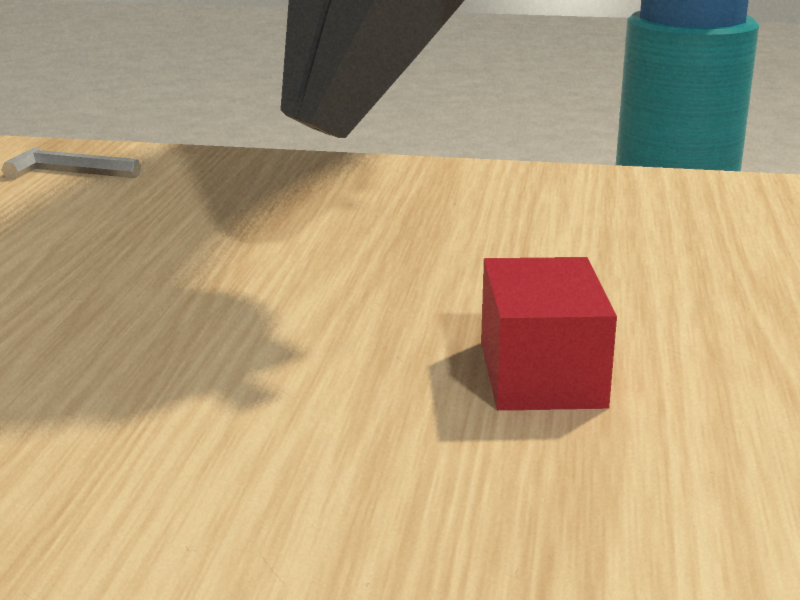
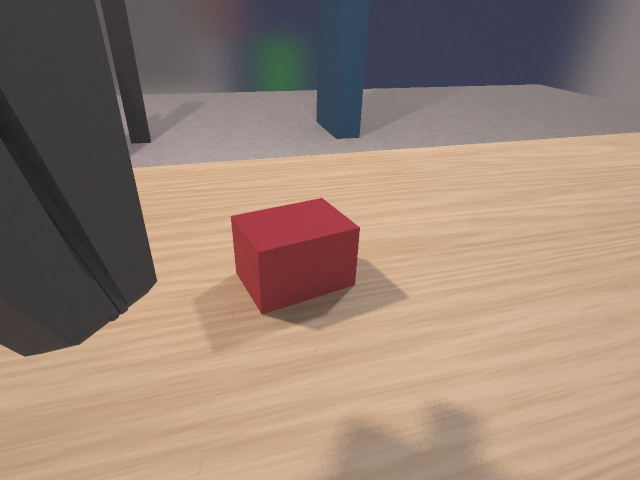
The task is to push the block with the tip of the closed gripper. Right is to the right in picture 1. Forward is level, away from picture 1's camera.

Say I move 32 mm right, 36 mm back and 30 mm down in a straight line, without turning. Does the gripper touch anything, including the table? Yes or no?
No
